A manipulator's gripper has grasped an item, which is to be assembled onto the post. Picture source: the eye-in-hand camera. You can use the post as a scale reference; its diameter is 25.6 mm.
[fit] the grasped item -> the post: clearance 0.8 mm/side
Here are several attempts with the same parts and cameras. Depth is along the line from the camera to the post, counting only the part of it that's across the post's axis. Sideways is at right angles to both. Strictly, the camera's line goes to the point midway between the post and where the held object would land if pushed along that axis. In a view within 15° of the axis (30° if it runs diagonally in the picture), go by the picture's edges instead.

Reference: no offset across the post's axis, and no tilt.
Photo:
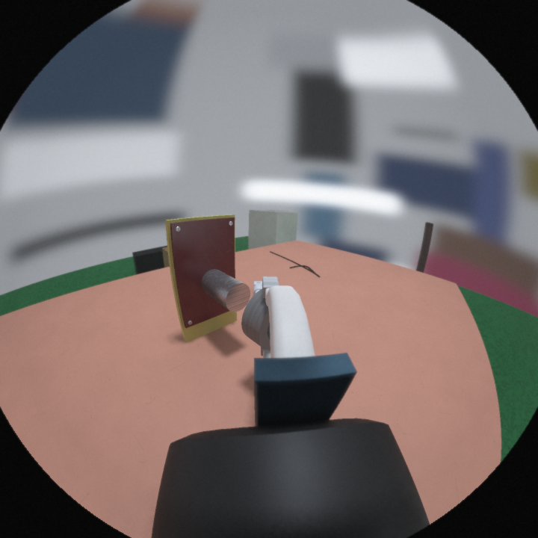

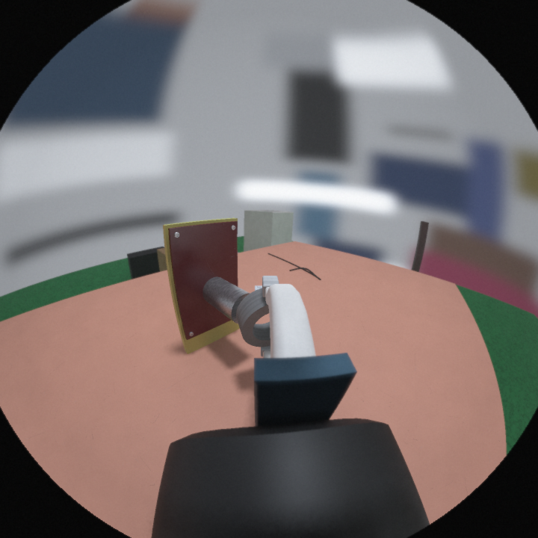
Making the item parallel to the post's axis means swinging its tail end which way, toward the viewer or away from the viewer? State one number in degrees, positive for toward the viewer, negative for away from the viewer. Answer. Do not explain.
-14
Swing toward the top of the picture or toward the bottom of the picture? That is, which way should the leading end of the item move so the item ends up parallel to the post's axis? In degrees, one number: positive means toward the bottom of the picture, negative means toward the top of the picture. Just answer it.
+25
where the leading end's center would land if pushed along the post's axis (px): (249, 302)

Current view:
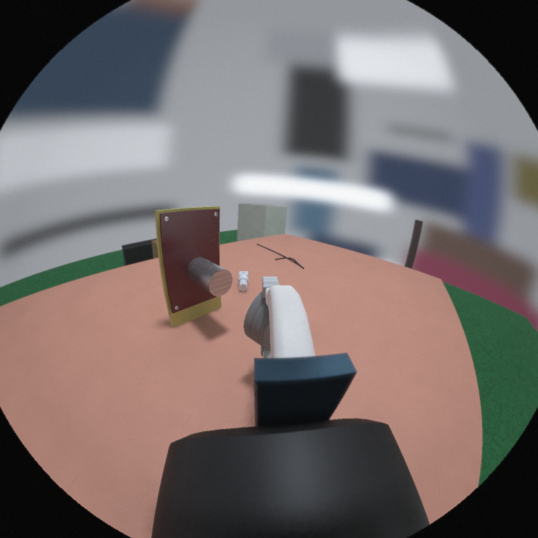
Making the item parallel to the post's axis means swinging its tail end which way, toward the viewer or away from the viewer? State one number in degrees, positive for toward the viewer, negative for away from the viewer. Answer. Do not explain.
+4
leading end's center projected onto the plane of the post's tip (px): (221, 287)

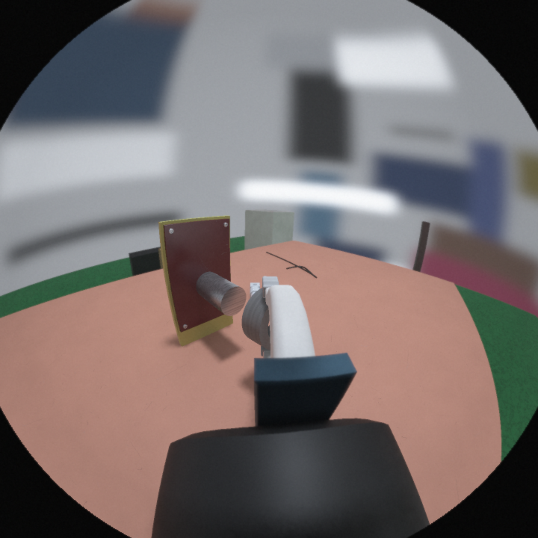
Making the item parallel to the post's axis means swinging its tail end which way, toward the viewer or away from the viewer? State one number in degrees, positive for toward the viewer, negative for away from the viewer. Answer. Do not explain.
-4
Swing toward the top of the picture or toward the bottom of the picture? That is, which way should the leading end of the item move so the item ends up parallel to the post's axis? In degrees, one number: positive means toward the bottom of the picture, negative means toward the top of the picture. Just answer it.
-4
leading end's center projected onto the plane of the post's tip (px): (239, 299)

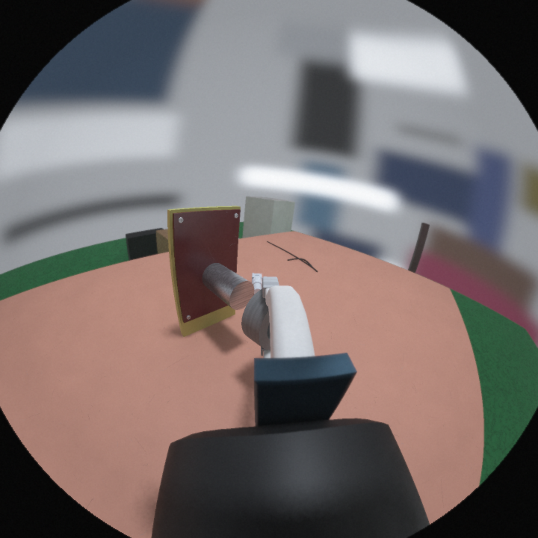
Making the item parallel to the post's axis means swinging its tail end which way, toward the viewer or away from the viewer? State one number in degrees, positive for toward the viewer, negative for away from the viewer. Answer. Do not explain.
-5
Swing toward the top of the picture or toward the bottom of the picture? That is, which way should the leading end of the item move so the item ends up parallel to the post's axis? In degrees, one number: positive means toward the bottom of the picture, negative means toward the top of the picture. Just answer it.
-3
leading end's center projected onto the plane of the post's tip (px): (242, 297)

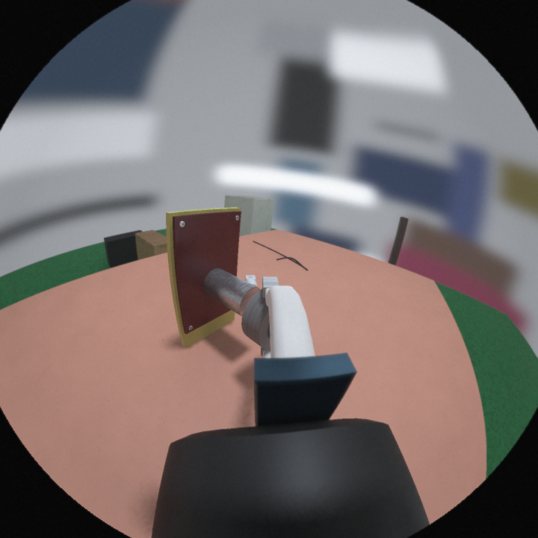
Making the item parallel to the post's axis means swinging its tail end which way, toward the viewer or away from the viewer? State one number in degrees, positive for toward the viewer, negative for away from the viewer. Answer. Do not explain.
-10
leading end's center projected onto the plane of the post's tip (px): (249, 304)

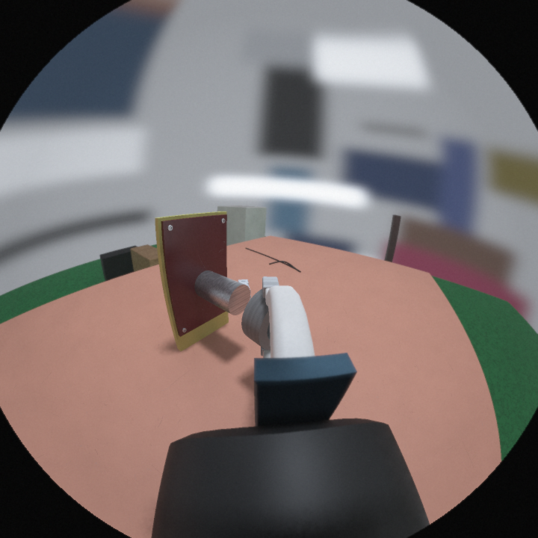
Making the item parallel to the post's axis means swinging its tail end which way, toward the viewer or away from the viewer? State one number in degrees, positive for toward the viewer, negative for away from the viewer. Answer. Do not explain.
-9
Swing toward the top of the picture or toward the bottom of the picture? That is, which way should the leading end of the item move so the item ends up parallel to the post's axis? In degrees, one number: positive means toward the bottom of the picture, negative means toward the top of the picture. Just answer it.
+5
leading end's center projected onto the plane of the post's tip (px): (240, 302)

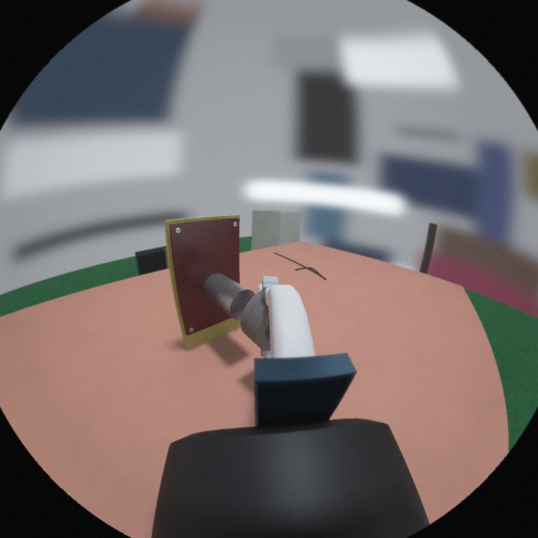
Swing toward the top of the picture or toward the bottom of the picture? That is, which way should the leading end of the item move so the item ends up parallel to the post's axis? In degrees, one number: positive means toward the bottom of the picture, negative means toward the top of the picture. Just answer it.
+5
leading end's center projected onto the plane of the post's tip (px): (249, 303)
